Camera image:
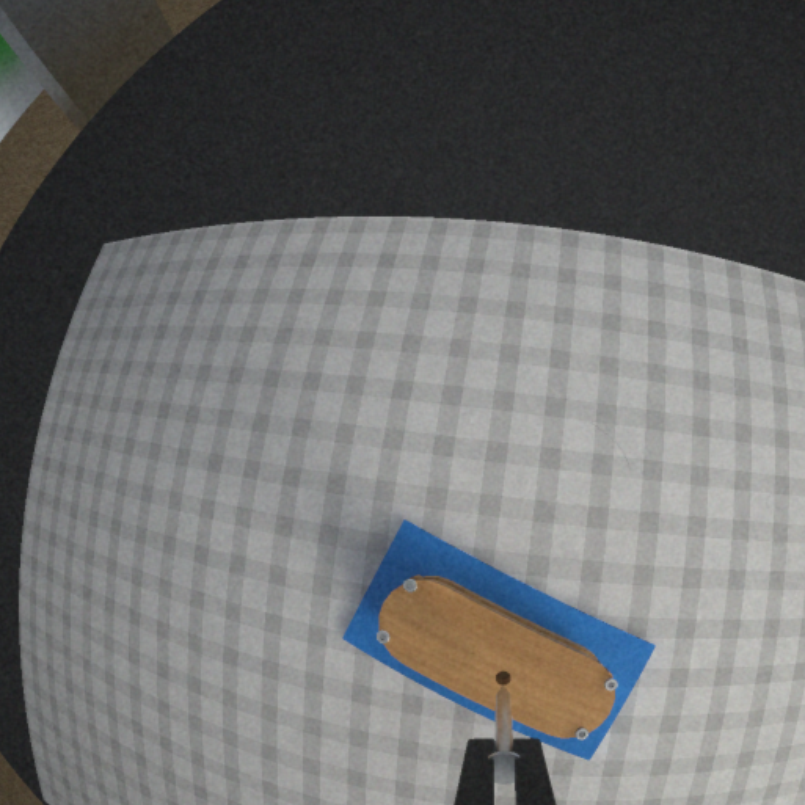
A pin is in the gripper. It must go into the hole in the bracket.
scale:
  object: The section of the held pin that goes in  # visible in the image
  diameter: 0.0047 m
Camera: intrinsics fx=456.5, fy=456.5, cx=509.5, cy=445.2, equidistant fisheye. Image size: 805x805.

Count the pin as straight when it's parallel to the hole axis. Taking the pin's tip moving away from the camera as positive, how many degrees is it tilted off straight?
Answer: -12°

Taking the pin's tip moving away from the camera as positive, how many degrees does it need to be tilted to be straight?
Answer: 12°

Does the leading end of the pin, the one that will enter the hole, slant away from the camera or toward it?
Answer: toward
